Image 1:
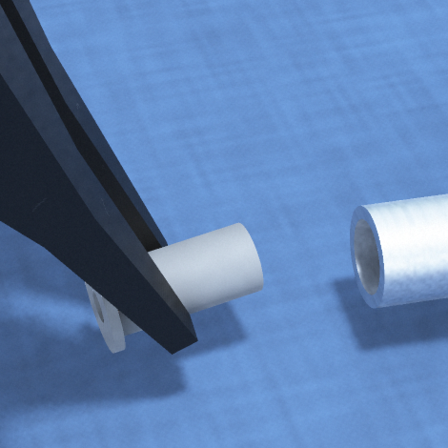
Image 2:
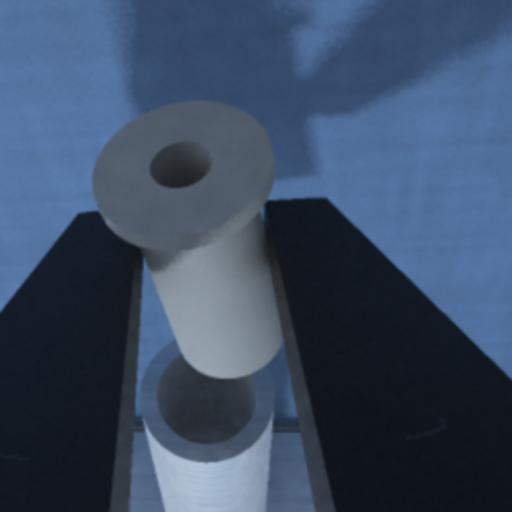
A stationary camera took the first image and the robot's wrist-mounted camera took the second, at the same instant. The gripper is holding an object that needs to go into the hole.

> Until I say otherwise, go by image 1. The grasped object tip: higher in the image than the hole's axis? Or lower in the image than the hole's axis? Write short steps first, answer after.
Tip at [249, 256], hole at [366, 256]
Gap along the axis ≈ 21.4 mm
Pushed straight in, it lands at [360, 241]
Its miss has a component of 16.2 px up in the image
Scale that way ≈ 5.39 px/mm
Offset = 16.2 / 5.39 = 3.0 mm
So: higher
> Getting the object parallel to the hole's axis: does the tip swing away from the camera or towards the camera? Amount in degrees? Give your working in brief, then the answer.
Tip at [249, 256]
20 mm back along its center line: [147, 290]
If it were straight, that would be at [142, 271]
The difference has a component of 0.5 px towards the camera
At about 0.73 px/mm, that's 0.5 / 0.73 = 0.7 mm
Its tail end leans asin(0.7 / 20) = 2° that way, so its tip points away from the camera
So: towards, 2°
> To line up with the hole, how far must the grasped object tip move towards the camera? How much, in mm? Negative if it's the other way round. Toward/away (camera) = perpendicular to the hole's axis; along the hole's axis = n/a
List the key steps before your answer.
Image 1: tip at [249, 256], hole at [366, 256]
Image 2: tip at [230, 328], hole at [206, 393]
Let g be the gap along the axis, d the offset away from image 1's camera, and s the offset downward in image 1
s ≈ -3.0 mm
In image 1 it looks 21.0 mm out along the axis: 0.95 g + 0.3 d = 21.0
In image 2 it looks 3.6 mm across the axis (right is positive): 0.75 d - 0.66 s = 3.6
Solving: g = 21.4 mm, d = 2.2 mm
So: +2.2
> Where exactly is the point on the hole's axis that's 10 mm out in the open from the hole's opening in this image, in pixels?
[314, 264]
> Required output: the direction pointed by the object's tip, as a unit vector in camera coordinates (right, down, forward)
[0.94, -0.30, 0.15]
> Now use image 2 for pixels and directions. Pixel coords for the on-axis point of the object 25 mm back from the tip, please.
[190, 194]
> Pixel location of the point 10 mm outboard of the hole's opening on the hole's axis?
[204, 363]
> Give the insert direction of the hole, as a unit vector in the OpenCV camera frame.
[0.06, 0.64, 0.77]
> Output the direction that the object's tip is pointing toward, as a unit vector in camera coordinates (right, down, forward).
[0.20, 0.70, 0.68]
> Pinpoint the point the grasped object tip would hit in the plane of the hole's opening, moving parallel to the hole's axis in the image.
[232, 397]
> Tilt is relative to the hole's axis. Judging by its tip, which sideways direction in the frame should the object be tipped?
Left
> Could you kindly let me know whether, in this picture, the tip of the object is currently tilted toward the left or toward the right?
The tip is tilted toward the right.
